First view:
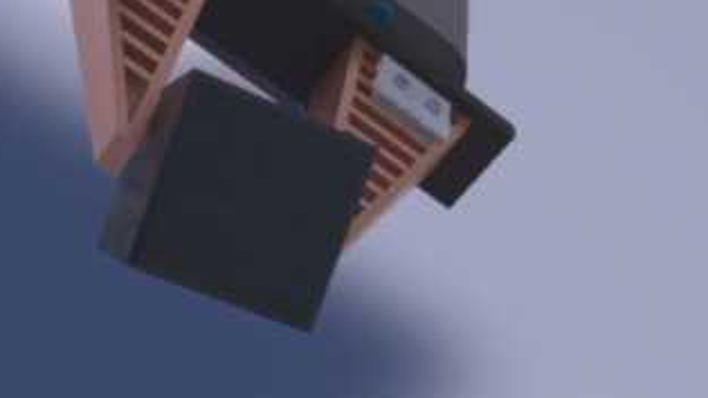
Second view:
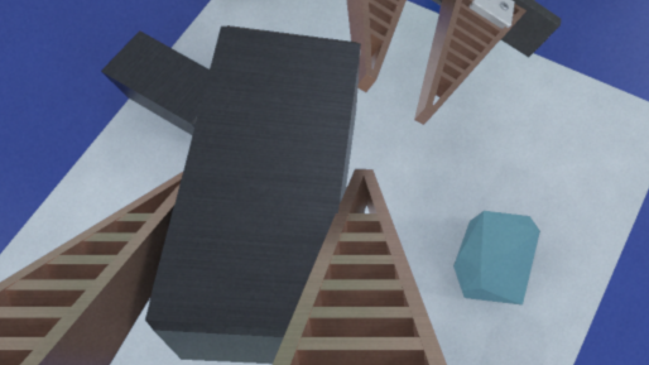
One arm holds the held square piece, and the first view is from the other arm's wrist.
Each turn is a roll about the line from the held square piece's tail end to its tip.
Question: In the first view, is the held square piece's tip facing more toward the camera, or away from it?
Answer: toward
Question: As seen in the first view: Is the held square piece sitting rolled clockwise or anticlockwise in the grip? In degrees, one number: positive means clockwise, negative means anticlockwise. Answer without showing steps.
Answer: -12
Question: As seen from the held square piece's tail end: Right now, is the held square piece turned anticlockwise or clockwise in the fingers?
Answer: clockwise
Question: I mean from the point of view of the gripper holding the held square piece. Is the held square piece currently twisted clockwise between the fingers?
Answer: yes
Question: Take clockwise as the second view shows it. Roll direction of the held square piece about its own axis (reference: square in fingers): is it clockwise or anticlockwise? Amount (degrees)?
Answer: clockwise, 12 degrees
